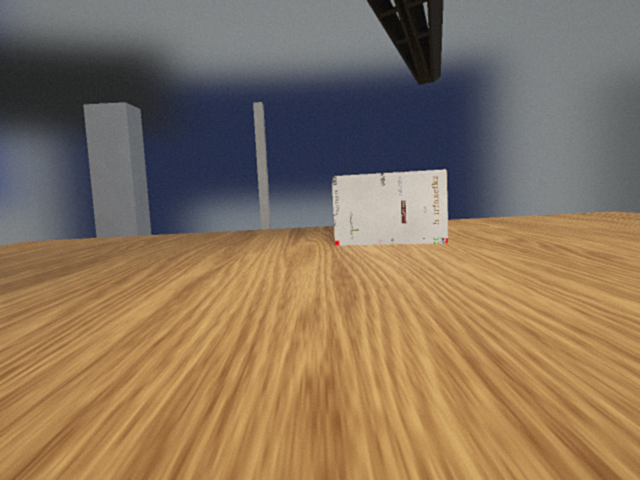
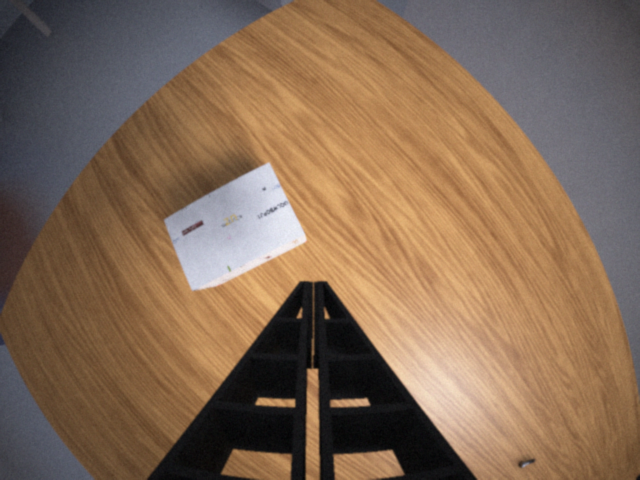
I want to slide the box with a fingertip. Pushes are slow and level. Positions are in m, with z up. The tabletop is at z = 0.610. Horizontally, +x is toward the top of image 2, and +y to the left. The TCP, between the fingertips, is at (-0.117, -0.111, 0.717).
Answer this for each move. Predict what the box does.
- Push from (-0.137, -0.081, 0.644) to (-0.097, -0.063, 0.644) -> It slides along with almost no turn.
